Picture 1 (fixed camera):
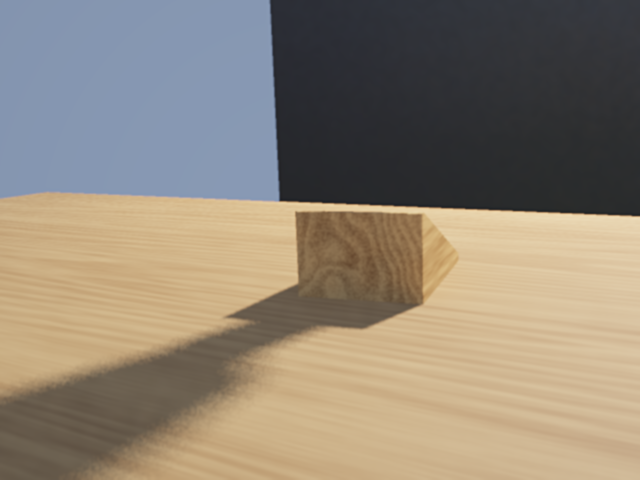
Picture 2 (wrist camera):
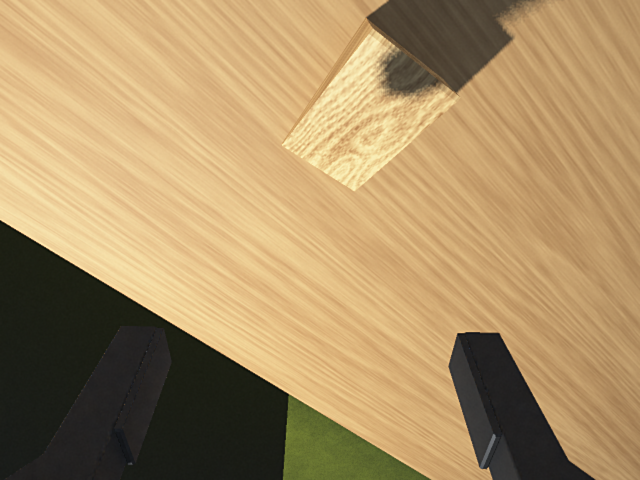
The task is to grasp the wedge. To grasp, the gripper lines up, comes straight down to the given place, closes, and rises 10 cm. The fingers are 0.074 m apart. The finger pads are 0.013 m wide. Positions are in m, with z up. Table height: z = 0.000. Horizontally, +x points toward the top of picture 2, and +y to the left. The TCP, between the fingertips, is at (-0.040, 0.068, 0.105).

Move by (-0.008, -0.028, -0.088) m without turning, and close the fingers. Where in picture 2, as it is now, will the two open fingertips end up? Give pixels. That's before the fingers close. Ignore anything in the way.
(294, 204) and (463, 208)

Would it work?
No.
